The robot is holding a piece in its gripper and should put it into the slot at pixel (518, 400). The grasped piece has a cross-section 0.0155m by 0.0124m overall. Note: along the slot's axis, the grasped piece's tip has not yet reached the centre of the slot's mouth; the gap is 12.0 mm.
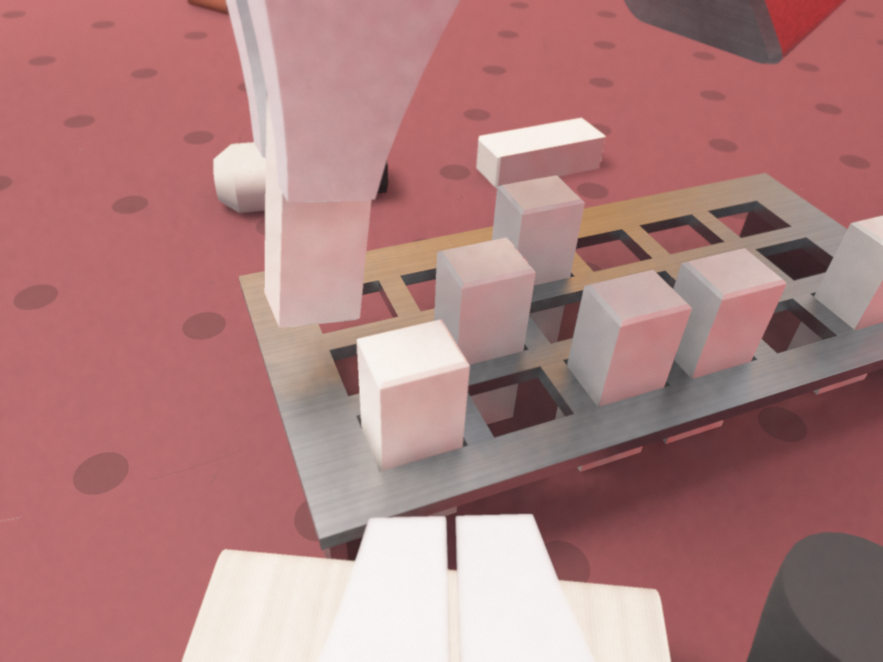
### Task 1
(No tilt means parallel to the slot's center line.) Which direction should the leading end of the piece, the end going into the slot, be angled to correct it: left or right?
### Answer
right
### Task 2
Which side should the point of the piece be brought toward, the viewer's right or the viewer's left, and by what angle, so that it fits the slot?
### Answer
The viewer's right, 6°
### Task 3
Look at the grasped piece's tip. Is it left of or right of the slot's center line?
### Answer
left
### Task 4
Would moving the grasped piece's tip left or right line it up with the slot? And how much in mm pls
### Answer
right, 41 mm
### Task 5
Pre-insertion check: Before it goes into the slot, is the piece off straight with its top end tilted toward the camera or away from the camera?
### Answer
Its top end is tilted 8° away from the camera.
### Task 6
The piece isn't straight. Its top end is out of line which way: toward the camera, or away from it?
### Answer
away
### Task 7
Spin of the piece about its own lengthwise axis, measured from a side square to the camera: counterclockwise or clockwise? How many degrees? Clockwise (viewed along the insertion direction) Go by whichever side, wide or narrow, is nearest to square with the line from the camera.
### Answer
counterclockwise, 17 deg
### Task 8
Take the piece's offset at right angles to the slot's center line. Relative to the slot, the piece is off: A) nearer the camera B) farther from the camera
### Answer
B
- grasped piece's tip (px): (311, 308)
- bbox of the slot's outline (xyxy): [464, 366, 574, 437]
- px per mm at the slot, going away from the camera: 3.8
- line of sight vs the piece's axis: 58 deg
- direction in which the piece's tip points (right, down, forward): [-0.14, 0.83, 0.54]
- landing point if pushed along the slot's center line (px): (316, 353)
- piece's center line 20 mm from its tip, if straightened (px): (301, 221)
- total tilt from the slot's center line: 10 deg
